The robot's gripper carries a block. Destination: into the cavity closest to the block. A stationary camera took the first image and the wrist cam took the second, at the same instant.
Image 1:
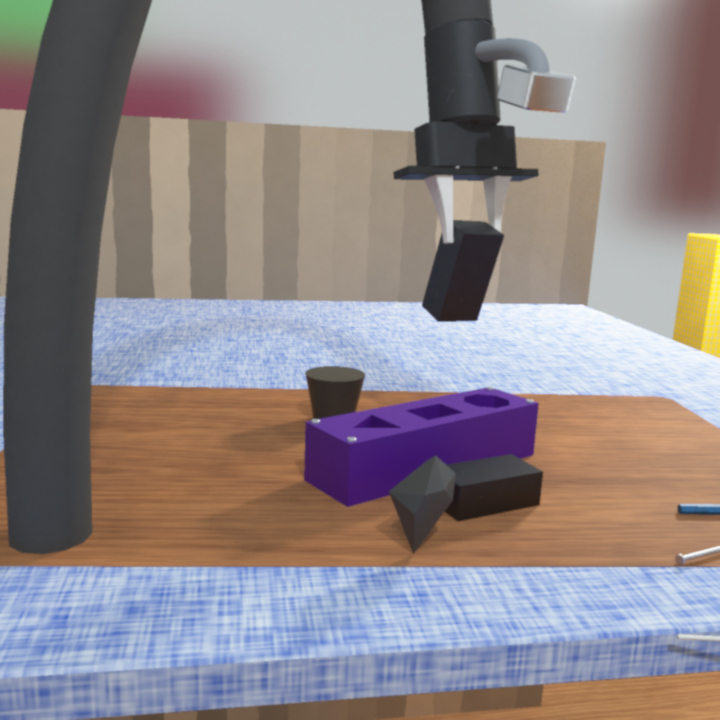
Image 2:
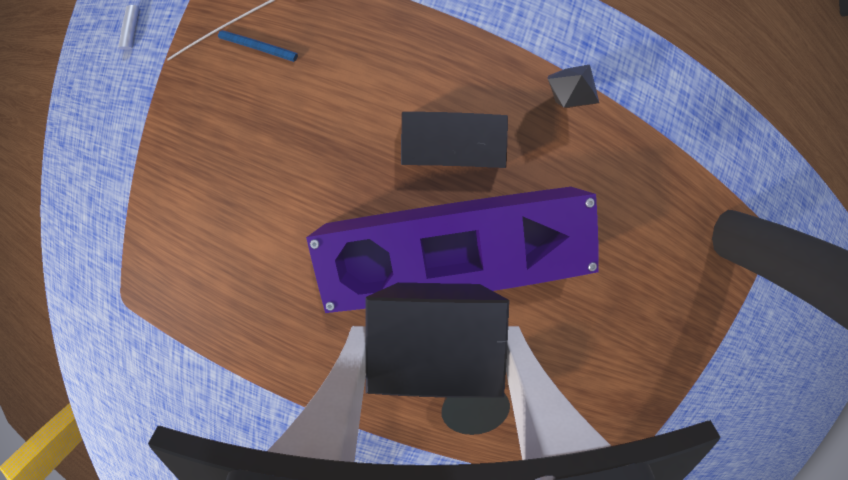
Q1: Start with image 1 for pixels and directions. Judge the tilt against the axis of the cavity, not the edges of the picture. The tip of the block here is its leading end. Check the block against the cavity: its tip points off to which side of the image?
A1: Left
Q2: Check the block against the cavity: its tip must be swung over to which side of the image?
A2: Right
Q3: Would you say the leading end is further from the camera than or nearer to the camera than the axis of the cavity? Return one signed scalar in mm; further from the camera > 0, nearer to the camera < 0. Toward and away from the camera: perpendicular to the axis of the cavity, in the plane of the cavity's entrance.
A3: 10
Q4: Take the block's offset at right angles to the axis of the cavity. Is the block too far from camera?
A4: Yes
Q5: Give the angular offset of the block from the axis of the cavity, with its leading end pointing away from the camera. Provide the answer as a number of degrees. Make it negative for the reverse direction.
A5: 14
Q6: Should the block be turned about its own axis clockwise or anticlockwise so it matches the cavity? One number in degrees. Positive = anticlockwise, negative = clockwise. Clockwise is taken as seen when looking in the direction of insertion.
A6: 10
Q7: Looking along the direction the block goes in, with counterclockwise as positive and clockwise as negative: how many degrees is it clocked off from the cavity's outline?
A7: -10°
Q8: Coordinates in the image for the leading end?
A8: [449, 314]
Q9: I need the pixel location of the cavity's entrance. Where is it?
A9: [434, 411]
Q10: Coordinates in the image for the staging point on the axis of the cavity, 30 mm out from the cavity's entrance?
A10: [436, 376]
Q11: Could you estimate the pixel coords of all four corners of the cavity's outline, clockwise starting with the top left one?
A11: [404, 410], [440, 403], [464, 412], [428, 420]
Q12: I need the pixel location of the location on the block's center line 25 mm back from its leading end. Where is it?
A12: [457, 286]
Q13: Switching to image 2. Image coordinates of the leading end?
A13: [438, 312]
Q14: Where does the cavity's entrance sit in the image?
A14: [452, 254]
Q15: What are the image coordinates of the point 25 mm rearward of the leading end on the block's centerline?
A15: [437, 320]
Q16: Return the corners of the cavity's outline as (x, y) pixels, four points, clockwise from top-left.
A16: [419, 238], [478, 229], [483, 270], [426, 278]
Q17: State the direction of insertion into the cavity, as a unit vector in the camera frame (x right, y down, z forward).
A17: [0.02, -0.24, 0.97]
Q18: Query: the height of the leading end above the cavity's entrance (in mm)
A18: 79
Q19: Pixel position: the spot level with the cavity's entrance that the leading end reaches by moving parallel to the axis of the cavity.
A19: [436, 260]
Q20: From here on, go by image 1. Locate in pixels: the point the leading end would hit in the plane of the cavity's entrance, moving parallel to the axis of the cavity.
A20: [442, 408]
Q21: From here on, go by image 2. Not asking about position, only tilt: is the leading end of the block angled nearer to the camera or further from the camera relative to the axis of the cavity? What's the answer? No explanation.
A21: further
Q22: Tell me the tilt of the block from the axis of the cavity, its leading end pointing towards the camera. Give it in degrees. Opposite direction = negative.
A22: -18
